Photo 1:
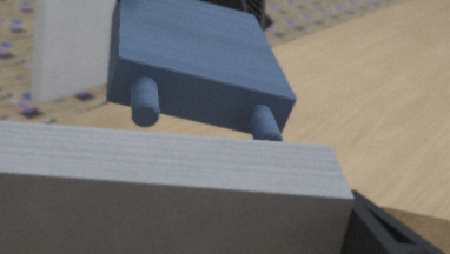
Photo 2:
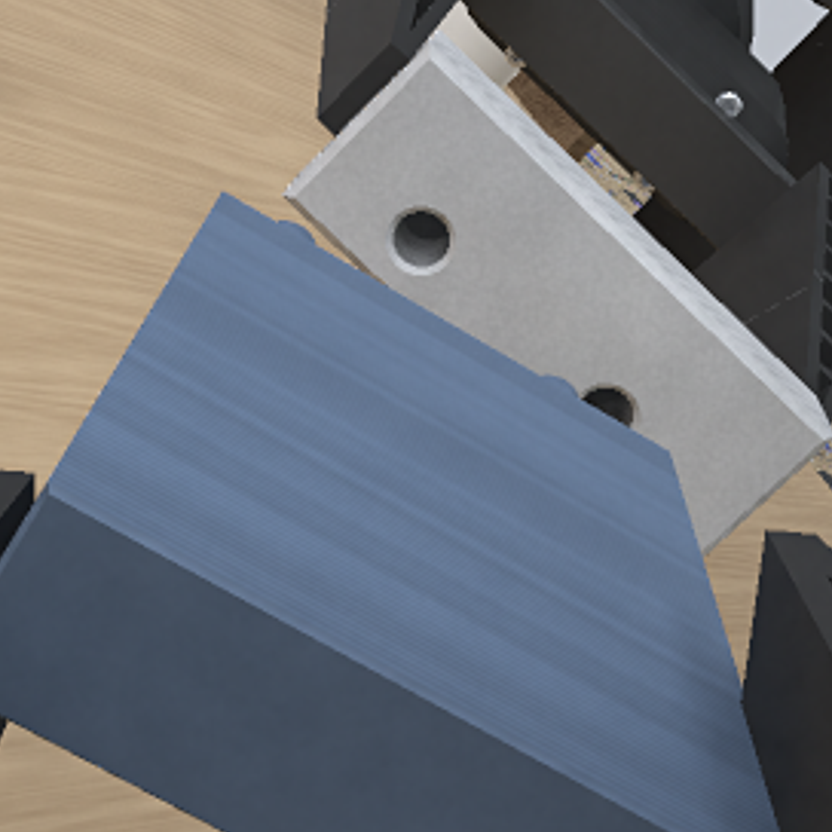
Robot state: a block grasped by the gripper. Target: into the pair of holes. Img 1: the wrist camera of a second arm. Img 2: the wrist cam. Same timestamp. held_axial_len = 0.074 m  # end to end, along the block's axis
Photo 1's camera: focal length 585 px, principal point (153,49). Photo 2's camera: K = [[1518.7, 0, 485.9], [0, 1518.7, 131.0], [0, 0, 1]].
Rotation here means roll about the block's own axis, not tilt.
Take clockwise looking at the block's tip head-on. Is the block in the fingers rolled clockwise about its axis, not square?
no
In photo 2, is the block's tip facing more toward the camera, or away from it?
away
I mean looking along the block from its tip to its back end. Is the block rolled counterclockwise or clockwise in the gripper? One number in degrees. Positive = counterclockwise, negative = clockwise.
27
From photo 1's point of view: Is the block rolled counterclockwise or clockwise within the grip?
counterclockwise
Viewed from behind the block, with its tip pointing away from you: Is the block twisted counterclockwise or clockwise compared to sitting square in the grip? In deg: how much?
clockwise, 27°
